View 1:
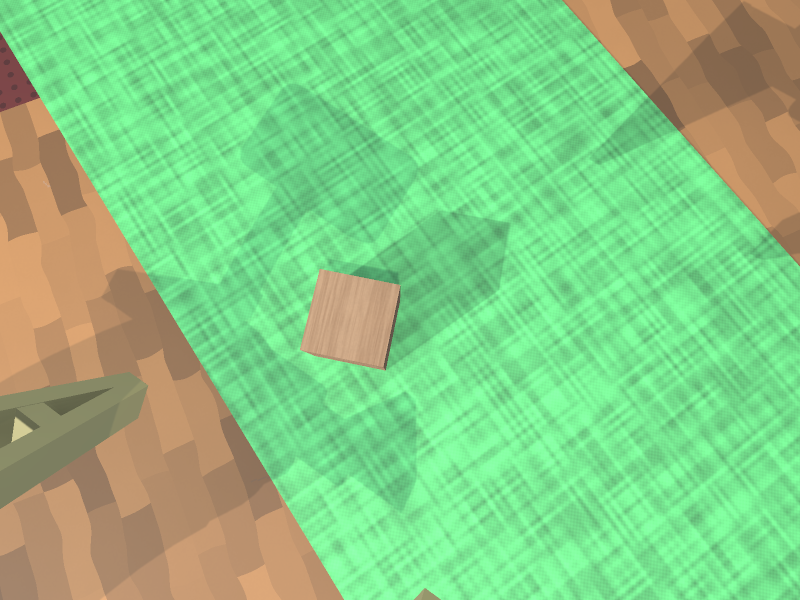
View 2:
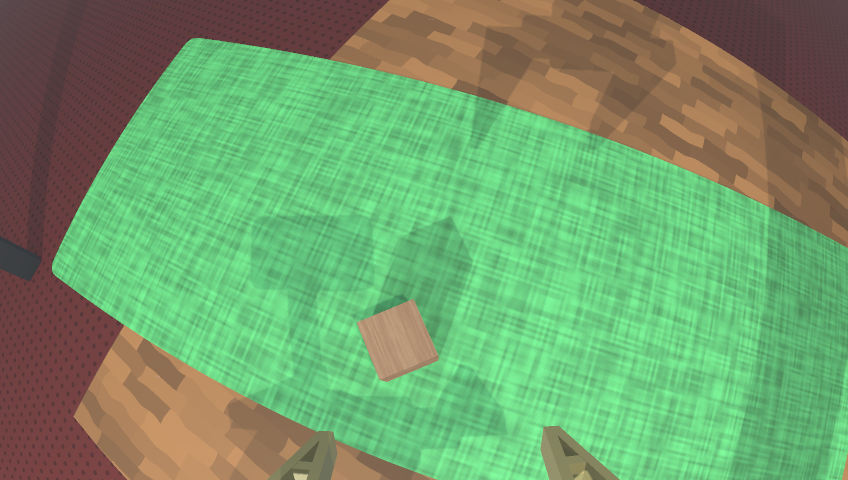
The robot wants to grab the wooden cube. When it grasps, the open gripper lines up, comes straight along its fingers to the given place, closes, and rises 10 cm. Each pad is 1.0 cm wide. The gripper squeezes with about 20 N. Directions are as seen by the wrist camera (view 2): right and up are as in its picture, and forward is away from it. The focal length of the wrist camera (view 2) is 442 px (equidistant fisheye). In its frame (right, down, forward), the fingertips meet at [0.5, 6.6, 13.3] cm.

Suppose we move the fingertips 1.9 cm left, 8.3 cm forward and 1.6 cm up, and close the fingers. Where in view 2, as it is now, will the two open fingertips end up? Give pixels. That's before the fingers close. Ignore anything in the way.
[328, 340] and [463, 339]

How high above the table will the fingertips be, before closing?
2.0 cm

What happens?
It's held firmly, and lifts cleanly.

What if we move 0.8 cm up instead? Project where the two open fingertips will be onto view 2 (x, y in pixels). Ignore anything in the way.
[335, 420] and [544, 415]

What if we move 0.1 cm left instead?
[333, 442] and [540, 438]
